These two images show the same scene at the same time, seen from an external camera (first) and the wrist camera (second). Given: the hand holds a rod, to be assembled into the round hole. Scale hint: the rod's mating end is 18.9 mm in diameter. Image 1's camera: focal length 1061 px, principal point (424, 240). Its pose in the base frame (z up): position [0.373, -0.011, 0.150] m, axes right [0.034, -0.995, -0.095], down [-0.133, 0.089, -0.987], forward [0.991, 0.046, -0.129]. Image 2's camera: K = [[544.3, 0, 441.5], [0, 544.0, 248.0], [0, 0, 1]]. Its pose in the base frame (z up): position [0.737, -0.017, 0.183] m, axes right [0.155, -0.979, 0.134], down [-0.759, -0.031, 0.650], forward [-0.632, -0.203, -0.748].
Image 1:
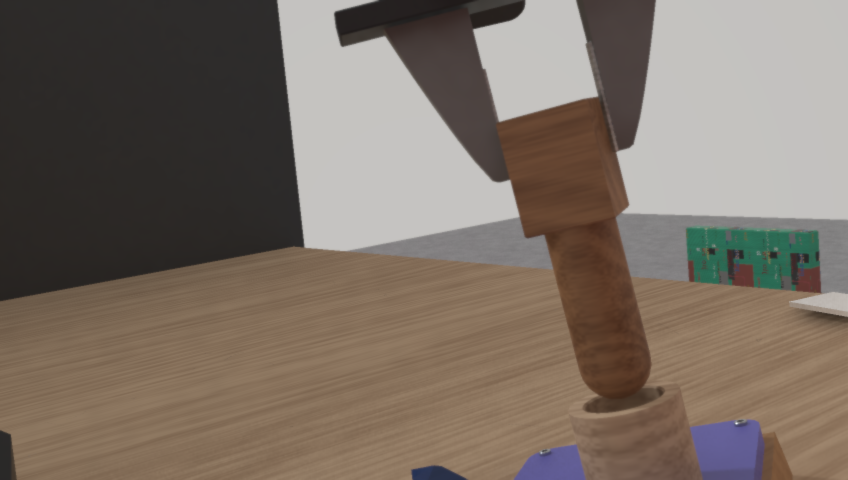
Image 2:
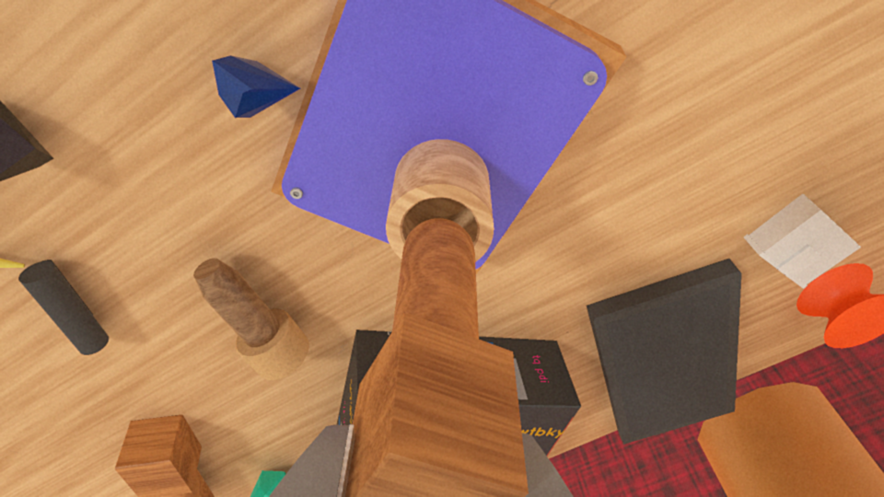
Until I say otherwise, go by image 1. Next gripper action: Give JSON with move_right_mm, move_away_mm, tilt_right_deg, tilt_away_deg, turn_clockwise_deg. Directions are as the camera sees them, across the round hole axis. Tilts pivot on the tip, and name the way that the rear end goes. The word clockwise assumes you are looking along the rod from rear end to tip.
{"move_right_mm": -0.1, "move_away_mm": 0.5, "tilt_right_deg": 0, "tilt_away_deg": 0, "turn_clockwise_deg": 0}
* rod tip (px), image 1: (623, 396)
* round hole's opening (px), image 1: (623, 398)
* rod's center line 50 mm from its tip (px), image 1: (576, 212)
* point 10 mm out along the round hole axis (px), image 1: (614, 362)
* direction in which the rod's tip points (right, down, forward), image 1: [0.26, 0.96, 0.07]
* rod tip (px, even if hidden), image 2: (439, 234)
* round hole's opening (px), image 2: (439, 231)
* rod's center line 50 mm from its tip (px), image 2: (433, 376)
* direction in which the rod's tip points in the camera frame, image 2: [0.02, -0.60, 0.80]
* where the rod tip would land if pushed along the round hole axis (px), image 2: (439, 232)
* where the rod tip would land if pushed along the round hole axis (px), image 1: (623, 399)
